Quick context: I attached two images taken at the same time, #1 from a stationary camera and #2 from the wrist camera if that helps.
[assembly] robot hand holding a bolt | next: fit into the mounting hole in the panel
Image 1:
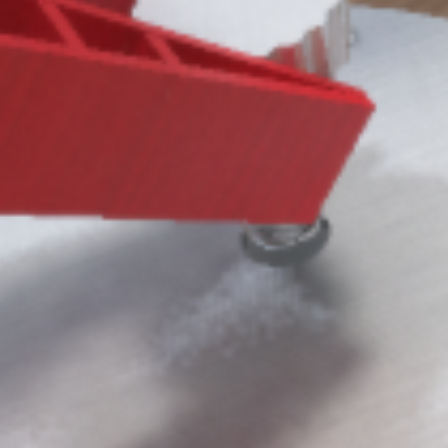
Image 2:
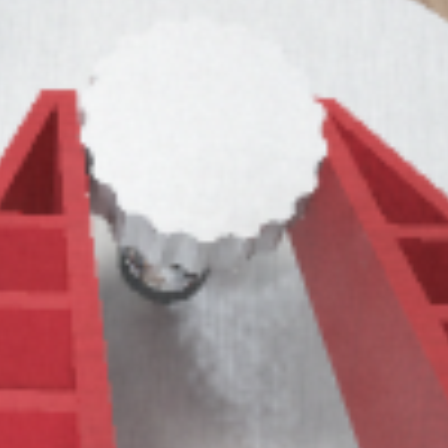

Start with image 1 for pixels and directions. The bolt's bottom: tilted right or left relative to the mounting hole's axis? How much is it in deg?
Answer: 0 degrees
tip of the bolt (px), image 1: [282, 221]
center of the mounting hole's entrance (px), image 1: [285, 235]
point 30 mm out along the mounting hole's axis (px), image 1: [245, 35]
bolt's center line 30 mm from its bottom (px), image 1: [242, 20]
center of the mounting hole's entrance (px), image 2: [164, 258]
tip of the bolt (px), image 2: [166, 251]
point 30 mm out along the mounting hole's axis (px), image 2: [195, 149]
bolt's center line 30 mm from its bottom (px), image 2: [198, 139]
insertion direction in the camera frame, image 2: [-0.01, 0.56, 0.83]
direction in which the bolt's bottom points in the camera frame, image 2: [-0.01, 0.56, 0.83]
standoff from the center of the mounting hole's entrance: 2.1 mm
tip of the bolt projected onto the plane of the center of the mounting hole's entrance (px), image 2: [164, 258]
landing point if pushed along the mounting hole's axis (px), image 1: [285, 235]
